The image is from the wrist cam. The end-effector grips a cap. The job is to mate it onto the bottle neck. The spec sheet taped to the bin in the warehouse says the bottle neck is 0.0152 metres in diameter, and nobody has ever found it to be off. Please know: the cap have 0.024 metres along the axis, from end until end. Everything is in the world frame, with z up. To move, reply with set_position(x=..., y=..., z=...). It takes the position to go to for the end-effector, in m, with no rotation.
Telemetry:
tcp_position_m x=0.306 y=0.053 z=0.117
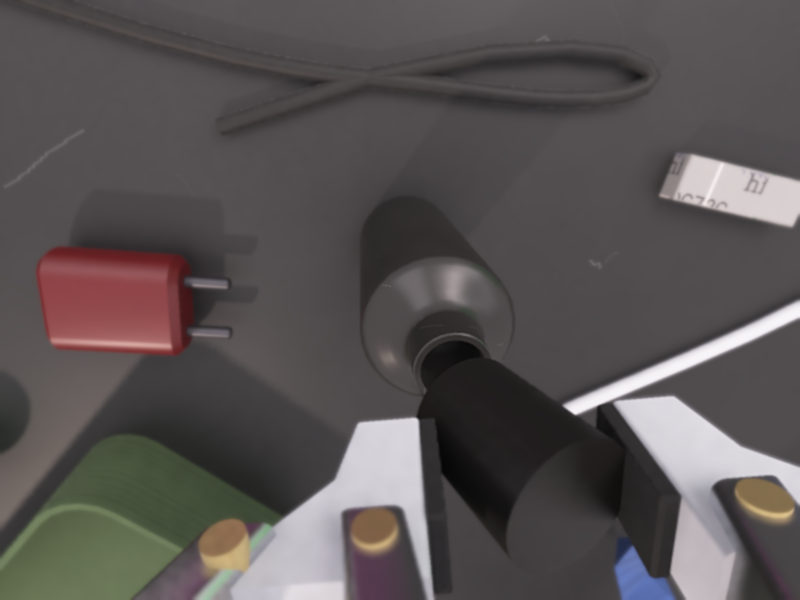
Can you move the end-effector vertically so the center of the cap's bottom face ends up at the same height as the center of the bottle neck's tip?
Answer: set_position(x=0.306, y=0.053, z=0.106)
